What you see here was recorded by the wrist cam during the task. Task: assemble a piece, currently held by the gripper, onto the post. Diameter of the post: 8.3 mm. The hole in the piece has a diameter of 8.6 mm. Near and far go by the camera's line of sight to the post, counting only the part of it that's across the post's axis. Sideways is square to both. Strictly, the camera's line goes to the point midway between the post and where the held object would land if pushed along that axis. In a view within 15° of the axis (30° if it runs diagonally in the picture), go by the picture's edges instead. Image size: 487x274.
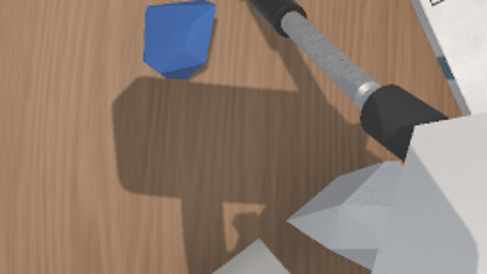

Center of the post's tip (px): (371, 98)
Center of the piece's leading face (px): (384, 110)
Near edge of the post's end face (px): (365, 92)
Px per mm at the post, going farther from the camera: 3.0
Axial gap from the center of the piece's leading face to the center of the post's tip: 12 mm
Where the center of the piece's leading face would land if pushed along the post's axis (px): (361, 89)
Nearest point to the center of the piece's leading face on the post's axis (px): (394, 119)

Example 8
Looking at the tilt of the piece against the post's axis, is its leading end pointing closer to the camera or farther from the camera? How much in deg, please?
Closer, 4°

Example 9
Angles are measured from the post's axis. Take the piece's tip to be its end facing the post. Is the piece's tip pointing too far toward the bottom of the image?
Yes

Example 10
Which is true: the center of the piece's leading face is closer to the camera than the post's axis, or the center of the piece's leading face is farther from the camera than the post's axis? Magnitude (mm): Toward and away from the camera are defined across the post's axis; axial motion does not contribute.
Closer, 4 mm

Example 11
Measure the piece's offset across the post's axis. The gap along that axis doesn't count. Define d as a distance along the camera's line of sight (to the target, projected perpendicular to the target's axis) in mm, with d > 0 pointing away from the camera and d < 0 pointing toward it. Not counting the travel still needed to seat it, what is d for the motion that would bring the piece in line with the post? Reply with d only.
4
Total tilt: 6°
